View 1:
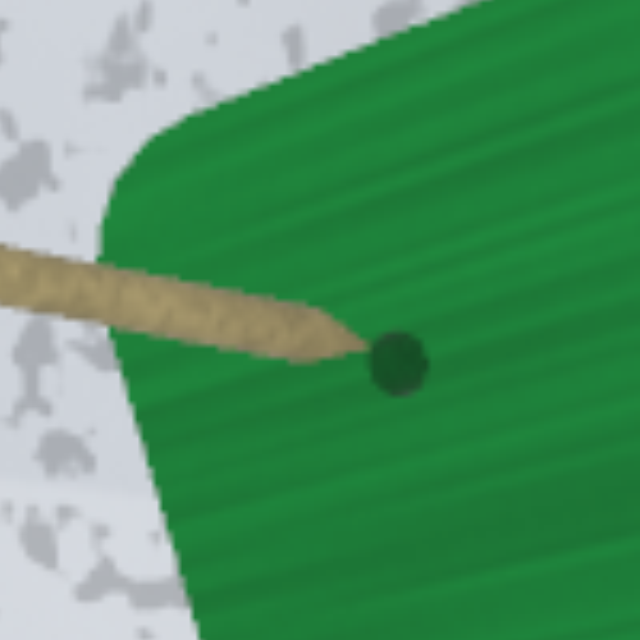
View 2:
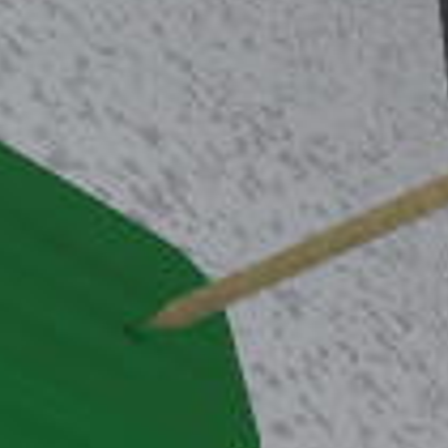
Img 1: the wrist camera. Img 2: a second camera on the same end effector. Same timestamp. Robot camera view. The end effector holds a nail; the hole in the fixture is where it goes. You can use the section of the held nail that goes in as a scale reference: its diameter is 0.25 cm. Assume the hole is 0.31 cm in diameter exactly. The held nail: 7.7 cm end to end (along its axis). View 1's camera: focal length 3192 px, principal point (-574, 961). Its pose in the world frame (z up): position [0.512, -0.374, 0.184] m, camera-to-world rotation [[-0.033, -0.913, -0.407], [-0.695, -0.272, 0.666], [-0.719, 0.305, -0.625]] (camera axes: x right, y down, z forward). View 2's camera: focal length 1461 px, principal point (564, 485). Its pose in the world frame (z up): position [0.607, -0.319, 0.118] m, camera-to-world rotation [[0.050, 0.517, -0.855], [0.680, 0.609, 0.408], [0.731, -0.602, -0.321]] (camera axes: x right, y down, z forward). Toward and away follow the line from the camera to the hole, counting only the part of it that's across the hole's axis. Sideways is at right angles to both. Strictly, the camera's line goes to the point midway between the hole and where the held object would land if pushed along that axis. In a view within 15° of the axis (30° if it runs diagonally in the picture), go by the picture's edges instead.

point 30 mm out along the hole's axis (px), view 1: (5, 503)
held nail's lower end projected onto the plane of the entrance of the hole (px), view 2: (134, 341)
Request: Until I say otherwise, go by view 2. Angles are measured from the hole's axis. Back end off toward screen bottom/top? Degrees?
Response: Toward screen bottom, 15°
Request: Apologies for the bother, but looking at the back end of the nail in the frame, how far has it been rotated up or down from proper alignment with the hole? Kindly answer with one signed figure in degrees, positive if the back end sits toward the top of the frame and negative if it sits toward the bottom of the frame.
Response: -15°
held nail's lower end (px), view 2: (149, 327)
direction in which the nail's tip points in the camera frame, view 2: [-0.85, 0.28, 0.44]
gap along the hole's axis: 2.3 mm
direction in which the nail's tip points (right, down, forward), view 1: [0.84, 0.03, 0.55]
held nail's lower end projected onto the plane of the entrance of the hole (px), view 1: (389, 336)
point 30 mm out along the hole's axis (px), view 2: (341, 123)
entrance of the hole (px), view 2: (132, 332)
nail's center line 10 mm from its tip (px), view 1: (210, 316)
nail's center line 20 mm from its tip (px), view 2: (309, 253)
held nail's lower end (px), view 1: (363, 345)
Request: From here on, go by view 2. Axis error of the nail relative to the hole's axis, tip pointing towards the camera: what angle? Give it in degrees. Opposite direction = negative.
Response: -14
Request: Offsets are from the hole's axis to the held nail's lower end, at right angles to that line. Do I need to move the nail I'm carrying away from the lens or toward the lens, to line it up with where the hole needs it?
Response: I need to move it away from the lens.
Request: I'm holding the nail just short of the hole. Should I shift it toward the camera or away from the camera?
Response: I should shift it away from the camera.
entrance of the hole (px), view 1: (397, 364)
